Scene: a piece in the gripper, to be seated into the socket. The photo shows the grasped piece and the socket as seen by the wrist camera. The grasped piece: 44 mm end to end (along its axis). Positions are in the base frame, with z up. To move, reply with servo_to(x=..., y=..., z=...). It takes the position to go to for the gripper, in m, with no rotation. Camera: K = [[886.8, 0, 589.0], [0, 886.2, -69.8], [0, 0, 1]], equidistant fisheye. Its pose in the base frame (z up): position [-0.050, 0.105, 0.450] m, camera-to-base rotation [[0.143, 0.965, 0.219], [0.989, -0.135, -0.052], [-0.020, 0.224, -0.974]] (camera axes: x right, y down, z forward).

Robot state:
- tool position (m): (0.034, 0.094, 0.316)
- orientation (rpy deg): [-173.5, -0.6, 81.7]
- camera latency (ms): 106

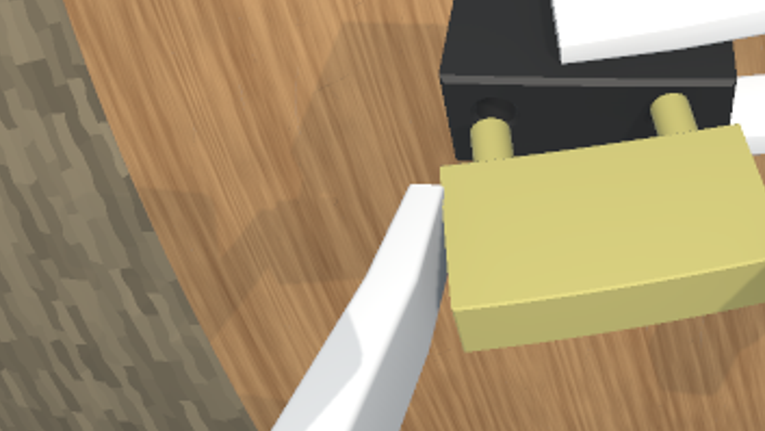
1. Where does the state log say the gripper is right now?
(0.034, 0.094, 0.316)
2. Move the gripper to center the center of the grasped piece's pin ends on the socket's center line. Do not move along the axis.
servo_to(x=0.038, y=0.094, z=0.314)
